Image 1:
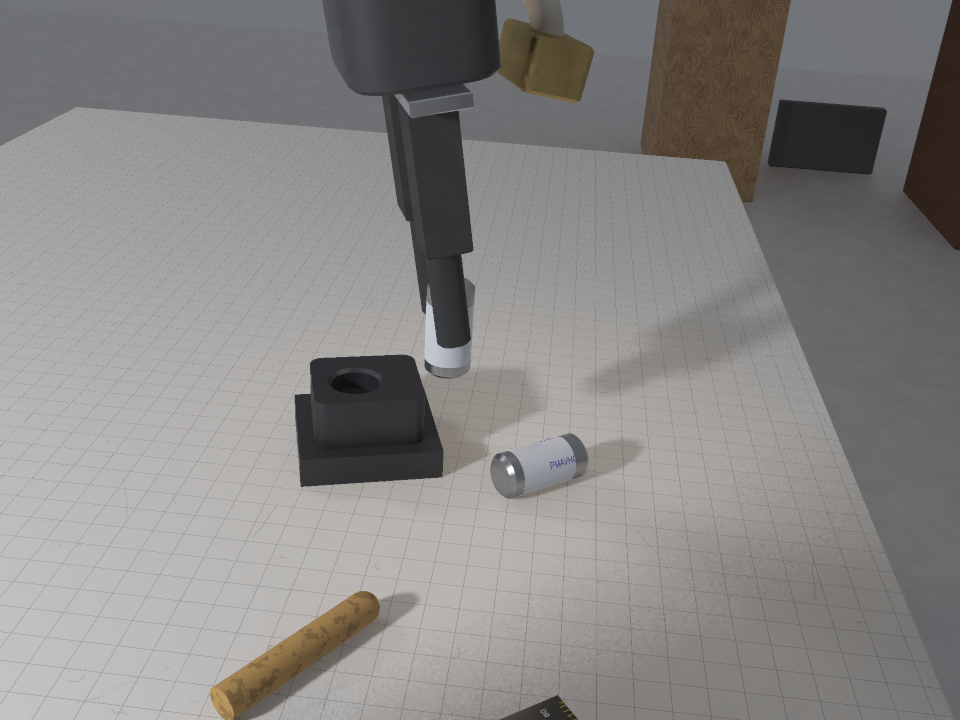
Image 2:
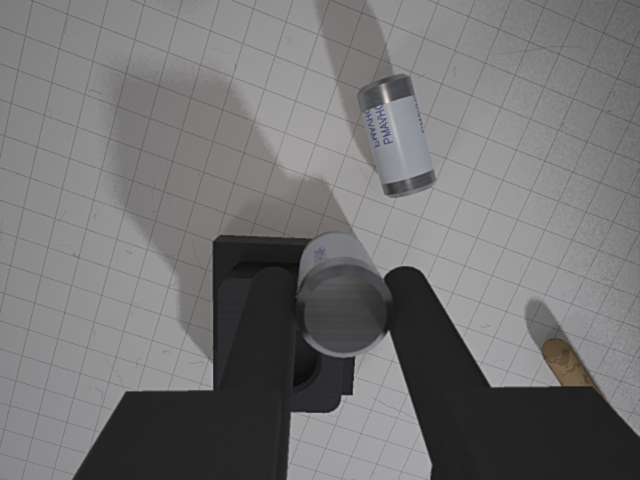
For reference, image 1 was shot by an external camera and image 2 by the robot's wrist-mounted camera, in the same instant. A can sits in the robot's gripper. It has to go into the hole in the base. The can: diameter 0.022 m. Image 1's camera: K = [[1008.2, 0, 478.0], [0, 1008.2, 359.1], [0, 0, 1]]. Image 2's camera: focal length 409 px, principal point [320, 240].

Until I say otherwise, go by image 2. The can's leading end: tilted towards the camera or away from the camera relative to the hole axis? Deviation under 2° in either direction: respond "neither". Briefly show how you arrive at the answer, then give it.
Leading end at [334, 262]
30 mm back along its center line: [340, 292]
If it were straight, that would be at [340, 292]
The difference has a component of 0.0 px away from the camera
At about 3.76 px/mm, that's 0.0 / 3.76 = 0.0 mm
Its back end leans asin(0.0 / 30) = 0° that way
Final answer: neither
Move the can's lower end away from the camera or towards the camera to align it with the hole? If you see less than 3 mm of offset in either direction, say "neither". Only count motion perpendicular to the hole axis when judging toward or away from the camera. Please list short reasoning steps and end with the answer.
Image 2: leading end at [334, 262], hole at [286, 362]
Image 1: leading end at [447, 369], hole at [355, 380]
Let g be the gap along the axis, d the offset away from image 2's camera, and s the offset to the right in image 2
s ≈ 16.1 mm
In image 2 it looks -32.4 mm out along the axis: 0.47 g + 0.88 d - 0.09 s = -32.4
In image 1 it looks 5.1 mm out along the axis: 0.88 g - 0.06 d - 0.48 s = 5.1
Solving: g = 11.8 mm, d = -41.4 mm
Final answer: away
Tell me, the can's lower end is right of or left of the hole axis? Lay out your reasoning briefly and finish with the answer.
Leading end at [334, 262], hole at [286, 362]
Gap along the axis ≈ 12.0 mm
Pushed straight in, it lands at [332, 254]
Its miss has a component of 44.2 px right
Scale that way ≈ 2.74 px/mm
Offset = 44.2 / 2.74 = 16.1 mm
Final answer: right
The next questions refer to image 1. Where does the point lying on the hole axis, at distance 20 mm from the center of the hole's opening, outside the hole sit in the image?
[355, 343]
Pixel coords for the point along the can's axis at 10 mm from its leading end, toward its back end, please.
[448, 351]
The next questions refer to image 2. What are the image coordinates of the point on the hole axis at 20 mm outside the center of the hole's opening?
[282, 392]
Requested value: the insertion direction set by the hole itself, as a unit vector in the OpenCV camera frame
[-0.02, -0.20, 0.98]
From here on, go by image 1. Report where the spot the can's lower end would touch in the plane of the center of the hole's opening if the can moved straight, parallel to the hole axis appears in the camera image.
[446, 391]
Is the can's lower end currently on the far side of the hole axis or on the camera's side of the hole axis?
camera's side
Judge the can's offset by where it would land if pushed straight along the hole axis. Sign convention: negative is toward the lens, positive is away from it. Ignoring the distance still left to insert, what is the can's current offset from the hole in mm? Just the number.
-9.0
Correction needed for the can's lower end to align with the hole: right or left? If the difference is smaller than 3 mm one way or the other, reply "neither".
left
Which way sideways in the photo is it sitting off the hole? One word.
right
